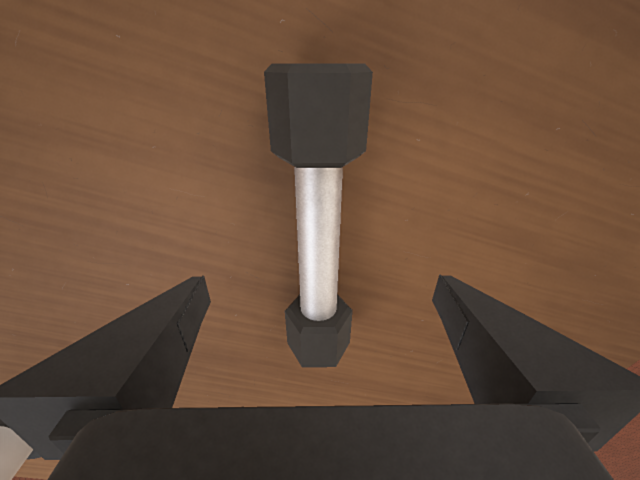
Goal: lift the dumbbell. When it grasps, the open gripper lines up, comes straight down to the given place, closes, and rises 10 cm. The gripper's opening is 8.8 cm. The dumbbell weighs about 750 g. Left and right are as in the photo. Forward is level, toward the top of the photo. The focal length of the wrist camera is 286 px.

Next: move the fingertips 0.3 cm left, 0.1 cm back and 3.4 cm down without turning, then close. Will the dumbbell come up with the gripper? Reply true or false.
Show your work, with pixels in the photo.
Open fingertips: (225, 244) and (404, 243)
Their height above the table: 4.1 cm
Way in: clear.
Between the pads: nothing. They close 0.9 cm short of it.
Answer: false
